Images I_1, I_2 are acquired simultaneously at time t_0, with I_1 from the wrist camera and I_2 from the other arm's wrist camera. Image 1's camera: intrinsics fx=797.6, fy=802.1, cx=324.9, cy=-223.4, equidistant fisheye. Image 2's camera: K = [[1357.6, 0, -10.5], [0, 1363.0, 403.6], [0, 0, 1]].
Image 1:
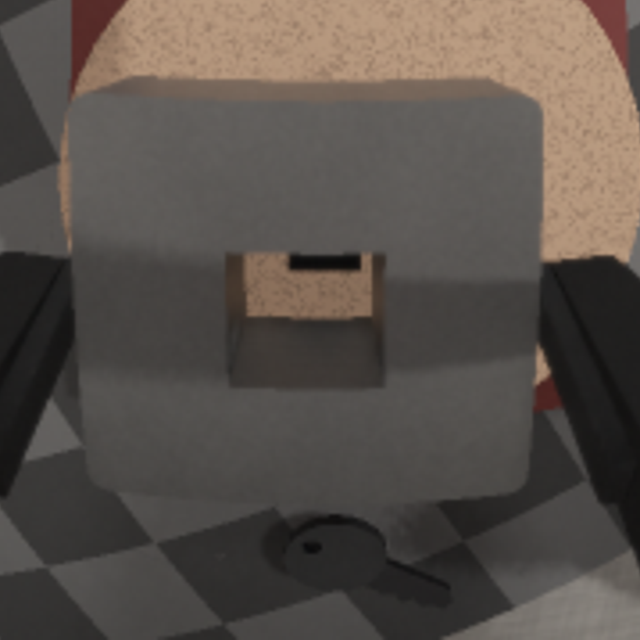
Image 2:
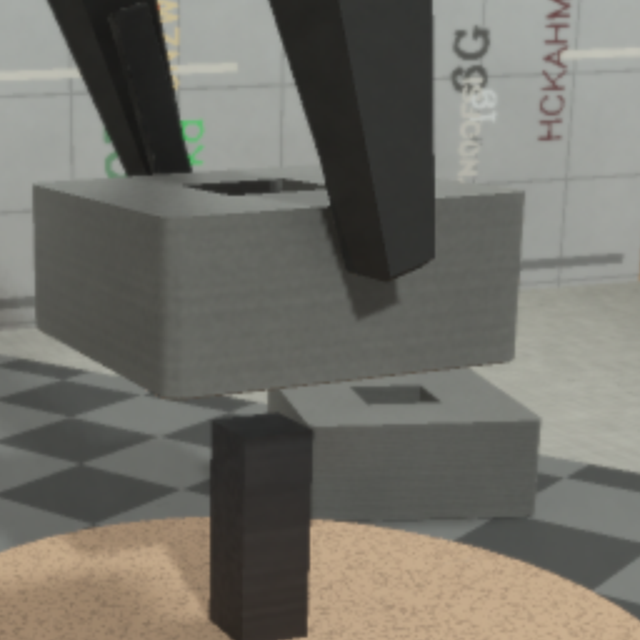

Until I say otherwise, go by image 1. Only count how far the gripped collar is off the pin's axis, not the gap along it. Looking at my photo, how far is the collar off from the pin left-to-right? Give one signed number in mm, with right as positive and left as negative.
-2 mm
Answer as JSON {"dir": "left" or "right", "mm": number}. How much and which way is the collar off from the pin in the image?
{"dir": "left", "mm": 2}
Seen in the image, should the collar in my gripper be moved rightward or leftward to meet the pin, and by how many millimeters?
Rightward, 2 mm
